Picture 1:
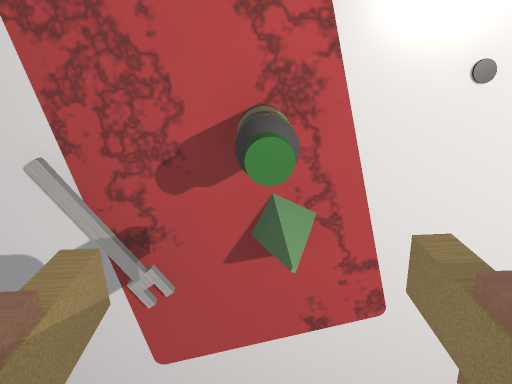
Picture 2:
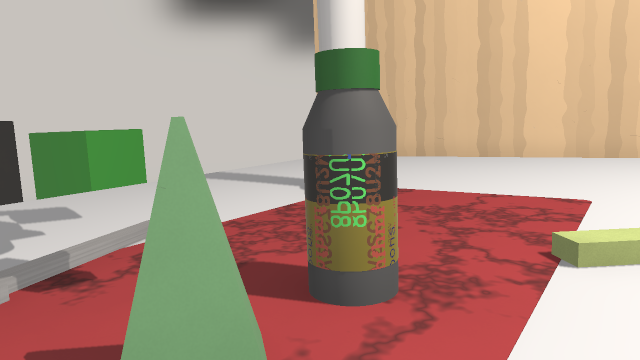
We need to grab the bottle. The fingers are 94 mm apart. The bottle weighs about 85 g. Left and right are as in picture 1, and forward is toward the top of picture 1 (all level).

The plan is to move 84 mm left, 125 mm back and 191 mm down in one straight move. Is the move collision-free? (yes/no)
yes

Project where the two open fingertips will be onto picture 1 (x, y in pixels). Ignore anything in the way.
[107, 281] and [211, 277]

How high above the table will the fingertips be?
9 mm

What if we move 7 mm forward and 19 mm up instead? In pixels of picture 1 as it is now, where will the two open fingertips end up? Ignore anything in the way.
[76, 289] and [439, 274]

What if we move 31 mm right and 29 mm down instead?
[215, 233] and [457, 223]

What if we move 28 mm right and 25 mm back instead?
[199, 338] and [477, 326]

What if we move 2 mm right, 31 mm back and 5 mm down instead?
[130, 343] and [395, 332]
